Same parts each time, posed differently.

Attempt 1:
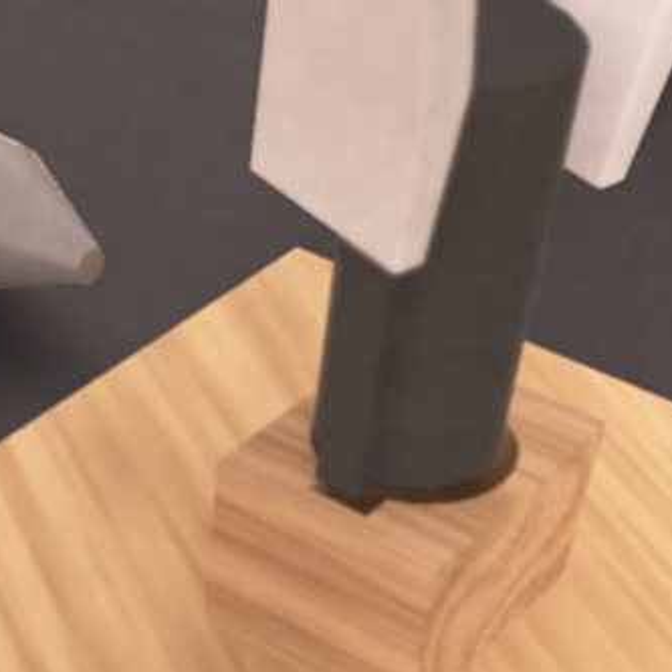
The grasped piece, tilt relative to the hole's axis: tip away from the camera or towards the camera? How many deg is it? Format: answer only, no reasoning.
0°

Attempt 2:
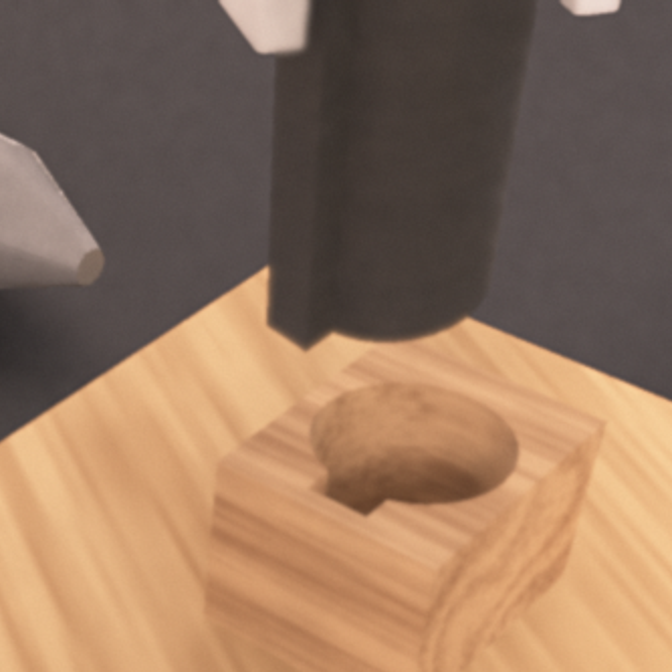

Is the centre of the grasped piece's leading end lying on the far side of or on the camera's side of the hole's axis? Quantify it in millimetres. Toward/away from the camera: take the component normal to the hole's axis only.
7.2 mm to the camera's side

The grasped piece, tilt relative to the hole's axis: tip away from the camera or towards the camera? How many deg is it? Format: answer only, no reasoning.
11° away

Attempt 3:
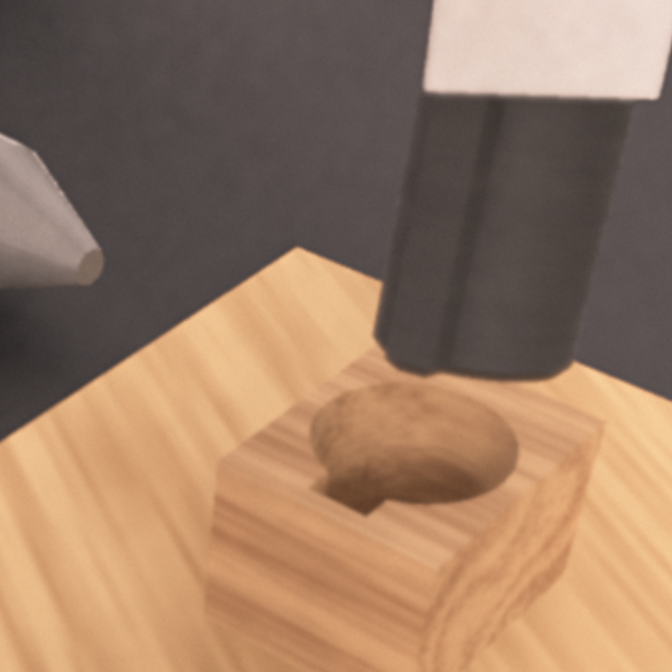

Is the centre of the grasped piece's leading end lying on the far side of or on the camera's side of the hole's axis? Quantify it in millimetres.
2.1 mm to the camera's side

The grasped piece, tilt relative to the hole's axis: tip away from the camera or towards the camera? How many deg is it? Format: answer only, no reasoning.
20° towards

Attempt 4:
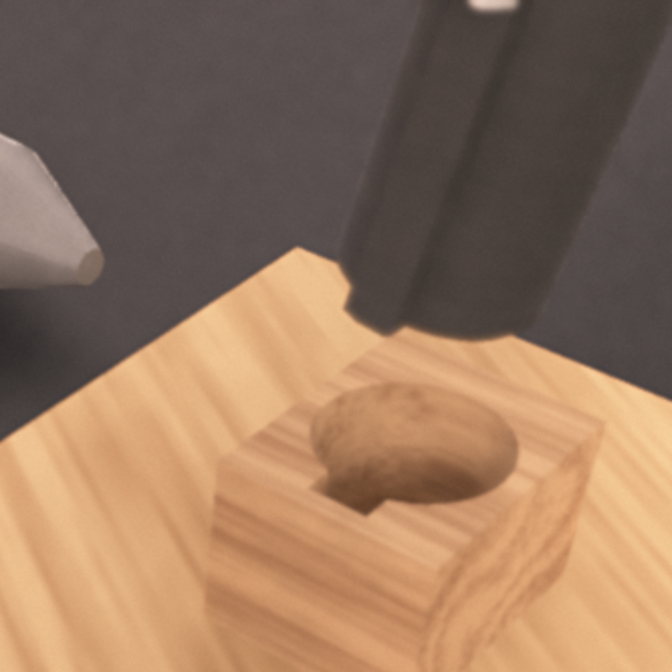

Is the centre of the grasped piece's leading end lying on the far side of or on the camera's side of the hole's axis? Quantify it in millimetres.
11.2 mm to the camera's side

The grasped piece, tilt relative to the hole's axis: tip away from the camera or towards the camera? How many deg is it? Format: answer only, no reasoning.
3° towards

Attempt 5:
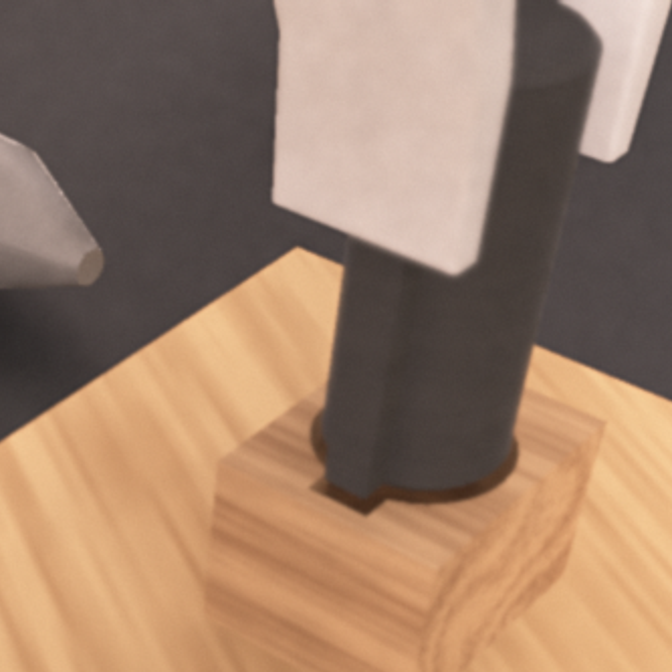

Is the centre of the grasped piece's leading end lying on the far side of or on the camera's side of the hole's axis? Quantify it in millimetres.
0.0 mm

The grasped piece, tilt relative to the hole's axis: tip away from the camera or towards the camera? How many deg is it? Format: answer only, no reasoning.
0°

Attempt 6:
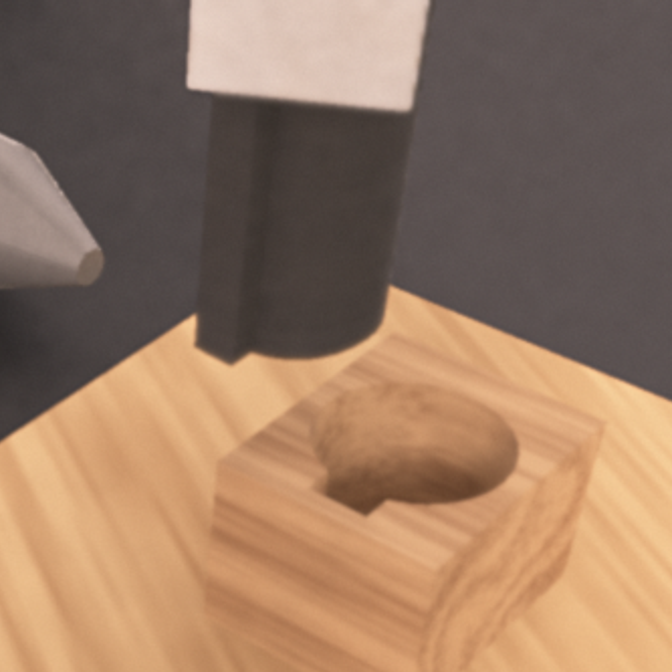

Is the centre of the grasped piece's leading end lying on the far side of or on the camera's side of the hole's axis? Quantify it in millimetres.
7.3 mm to the far side

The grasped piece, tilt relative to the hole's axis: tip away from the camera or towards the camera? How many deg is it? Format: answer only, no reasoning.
0°

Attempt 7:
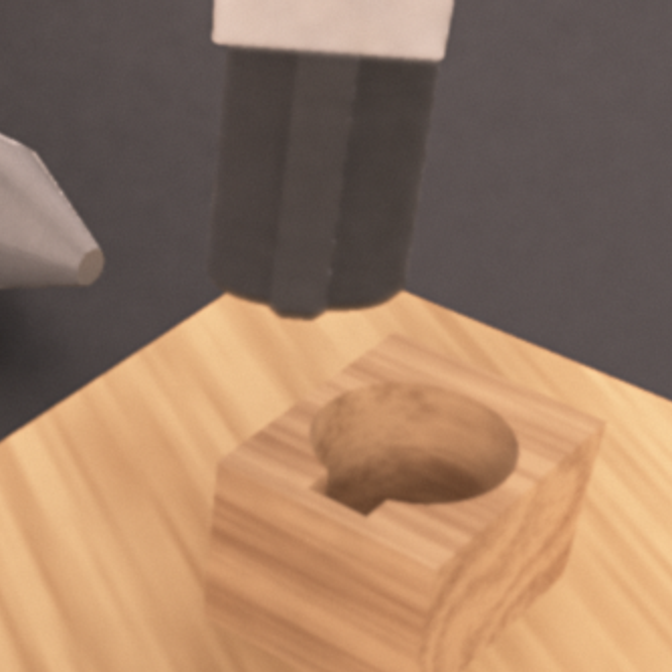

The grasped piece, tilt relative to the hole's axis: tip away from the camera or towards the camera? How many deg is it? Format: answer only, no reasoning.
16° towards

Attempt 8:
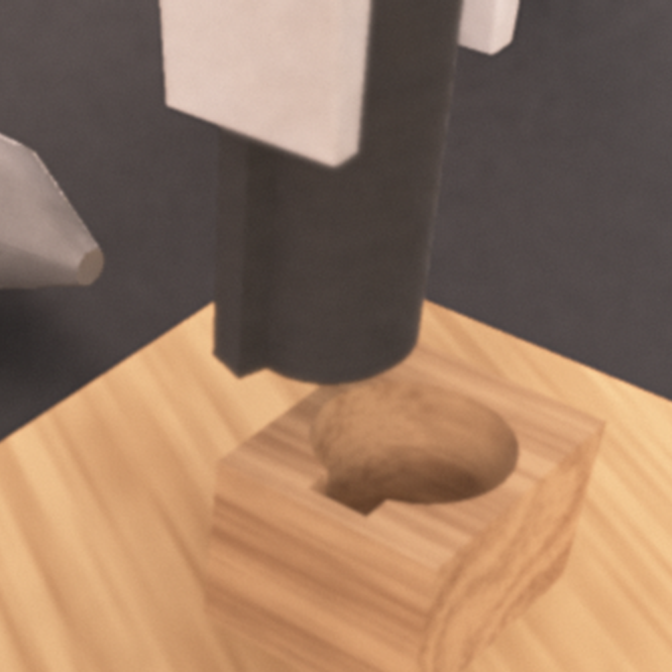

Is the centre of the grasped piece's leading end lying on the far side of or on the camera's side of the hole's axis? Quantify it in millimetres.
11.2 mm to the far side

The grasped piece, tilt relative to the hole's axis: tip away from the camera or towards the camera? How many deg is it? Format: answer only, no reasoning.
3° away
